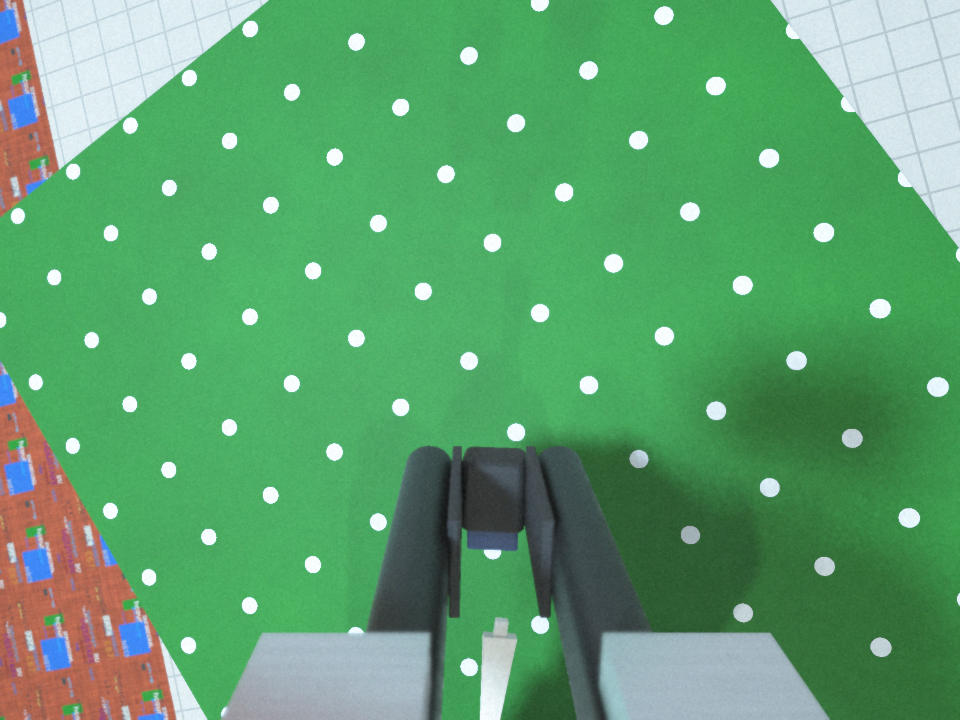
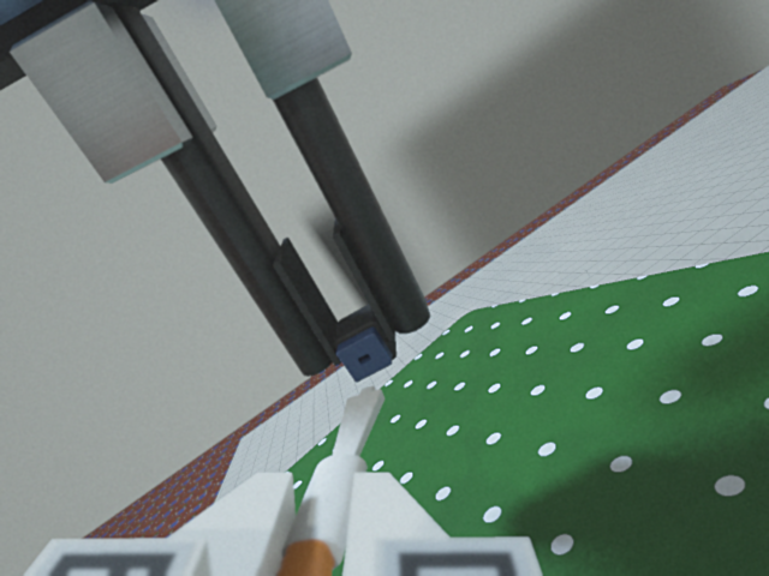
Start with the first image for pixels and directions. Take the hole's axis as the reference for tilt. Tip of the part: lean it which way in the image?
Left
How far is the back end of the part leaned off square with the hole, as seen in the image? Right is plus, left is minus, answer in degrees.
-6°
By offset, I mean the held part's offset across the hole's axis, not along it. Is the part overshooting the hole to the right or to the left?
right
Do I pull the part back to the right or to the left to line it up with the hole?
left
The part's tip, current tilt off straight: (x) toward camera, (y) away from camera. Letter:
y
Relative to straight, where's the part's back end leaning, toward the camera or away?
It's leaning toward the camera.
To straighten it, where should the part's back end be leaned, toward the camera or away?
It should be leaned away from the camera.
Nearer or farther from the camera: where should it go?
farther
